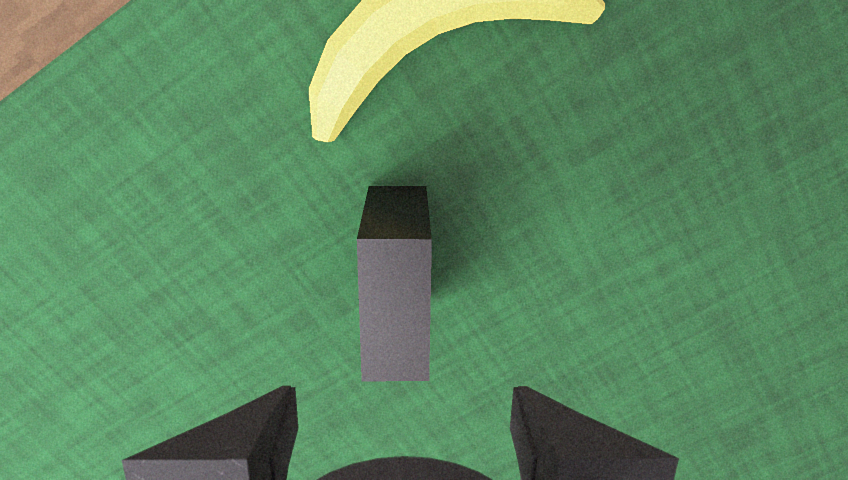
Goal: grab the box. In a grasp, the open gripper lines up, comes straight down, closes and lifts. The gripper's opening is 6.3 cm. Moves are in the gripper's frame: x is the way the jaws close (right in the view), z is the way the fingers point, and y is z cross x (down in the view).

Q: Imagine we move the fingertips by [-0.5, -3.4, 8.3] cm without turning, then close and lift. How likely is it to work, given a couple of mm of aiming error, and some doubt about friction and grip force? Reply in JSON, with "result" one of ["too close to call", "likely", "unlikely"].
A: {"result": "likely"}

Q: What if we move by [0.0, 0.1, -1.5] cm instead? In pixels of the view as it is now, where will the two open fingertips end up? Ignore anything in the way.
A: [287, 447] and [520, 446]

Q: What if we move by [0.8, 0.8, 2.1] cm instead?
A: [335, 385] and [523, 385]
